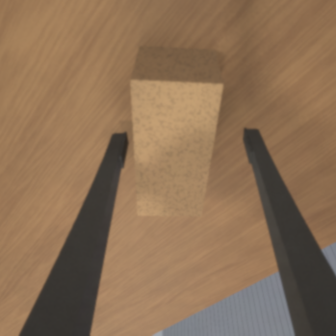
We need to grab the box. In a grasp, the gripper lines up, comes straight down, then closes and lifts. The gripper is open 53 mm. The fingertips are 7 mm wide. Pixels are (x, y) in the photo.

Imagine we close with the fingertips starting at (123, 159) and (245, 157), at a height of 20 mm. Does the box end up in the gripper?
Yes
